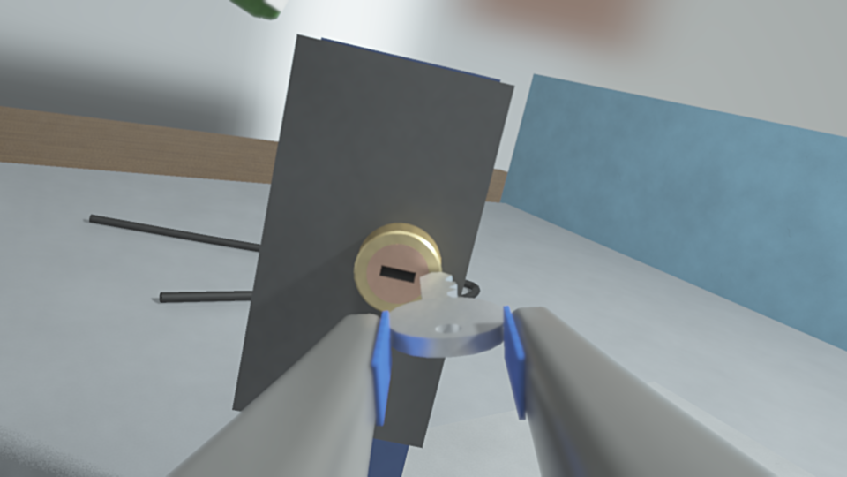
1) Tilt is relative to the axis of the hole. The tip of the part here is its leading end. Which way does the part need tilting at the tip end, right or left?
Right
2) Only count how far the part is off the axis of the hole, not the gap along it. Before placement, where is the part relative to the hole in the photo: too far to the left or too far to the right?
It's too far to the right.
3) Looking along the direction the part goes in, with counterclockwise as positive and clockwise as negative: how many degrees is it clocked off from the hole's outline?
15.8°
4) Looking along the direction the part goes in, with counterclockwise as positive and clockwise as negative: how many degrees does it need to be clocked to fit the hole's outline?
-15.8°
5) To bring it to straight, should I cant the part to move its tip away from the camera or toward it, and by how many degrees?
Tip toward the camera, 2.2°
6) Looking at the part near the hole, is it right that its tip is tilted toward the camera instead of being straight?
No
